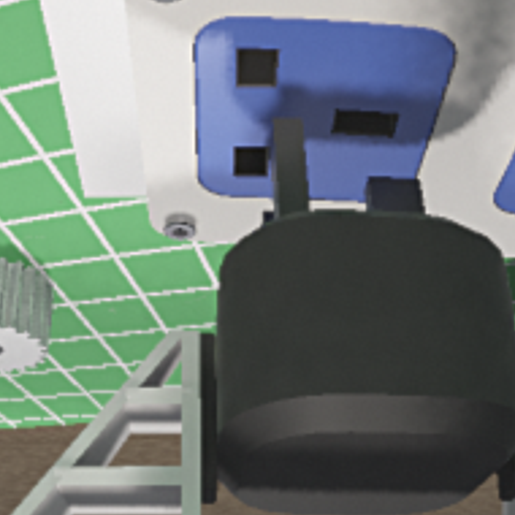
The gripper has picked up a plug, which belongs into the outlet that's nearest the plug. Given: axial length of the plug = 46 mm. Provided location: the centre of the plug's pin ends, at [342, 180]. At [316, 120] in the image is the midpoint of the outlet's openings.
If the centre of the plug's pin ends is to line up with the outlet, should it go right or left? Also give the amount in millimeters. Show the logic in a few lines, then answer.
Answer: Tip at [342, 180], outlet at [316, 120]
Gap along the axis ≈ 9.5 mm
Pushed straight in, it lands at [337, 131]
Its miss has a component of 20.0 px right
Scale that way ≈ 6.49 px/mm
Offset = 20.0 / 6.49 = 3.1 mm
So: left, 3.1 mm
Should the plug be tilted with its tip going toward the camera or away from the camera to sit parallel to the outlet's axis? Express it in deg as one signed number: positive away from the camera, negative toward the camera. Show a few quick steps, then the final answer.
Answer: If it were straight, the plug would be seen about 53° from end-on
It's seen about 53° from end-on
Its rear end leans 53 - 53 = 0°
So: 0
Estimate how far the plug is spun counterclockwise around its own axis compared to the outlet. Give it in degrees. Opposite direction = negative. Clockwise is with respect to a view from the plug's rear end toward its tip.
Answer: -1
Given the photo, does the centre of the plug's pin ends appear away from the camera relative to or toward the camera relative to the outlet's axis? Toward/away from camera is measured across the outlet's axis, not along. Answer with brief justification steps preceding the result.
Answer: Tip at [342, 180], outlet at [316, 120]
Gap along the axis ≈ 9.5 mm
Pushed straight in, it lands at [337, 131]
Its miss has a component of 12.4 px away from the camera
Scale that way ≈ 4.16 px/mm
Offset = 12.4 / 4.16 = 3.0 mm
So: away
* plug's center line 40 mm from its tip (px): [363, 435]
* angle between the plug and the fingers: 1°
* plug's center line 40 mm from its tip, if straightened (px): [358, 435]
